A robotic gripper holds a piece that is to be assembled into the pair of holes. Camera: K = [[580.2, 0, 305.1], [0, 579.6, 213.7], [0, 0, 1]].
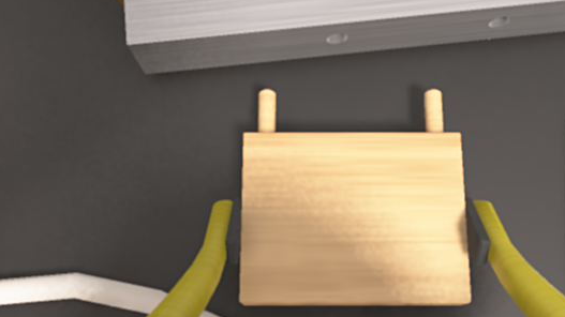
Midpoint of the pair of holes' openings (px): [418, 30]
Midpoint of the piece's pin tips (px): [349, 91]
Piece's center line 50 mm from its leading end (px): [353, 284]
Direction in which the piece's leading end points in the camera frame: [0.00, -0.97, 0.23]
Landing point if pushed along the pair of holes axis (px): [343, 42]
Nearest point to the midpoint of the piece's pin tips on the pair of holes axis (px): [426, 80]
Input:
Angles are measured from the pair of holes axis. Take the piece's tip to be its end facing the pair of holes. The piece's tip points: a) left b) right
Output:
b
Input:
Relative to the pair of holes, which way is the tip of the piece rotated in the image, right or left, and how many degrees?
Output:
Right, 6 degrees
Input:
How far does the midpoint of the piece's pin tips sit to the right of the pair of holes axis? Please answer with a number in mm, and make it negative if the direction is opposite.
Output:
-20
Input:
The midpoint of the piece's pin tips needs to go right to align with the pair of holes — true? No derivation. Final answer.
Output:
Yes
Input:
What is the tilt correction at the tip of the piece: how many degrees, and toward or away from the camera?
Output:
3° toward the camera
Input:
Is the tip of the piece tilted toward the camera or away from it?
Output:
away
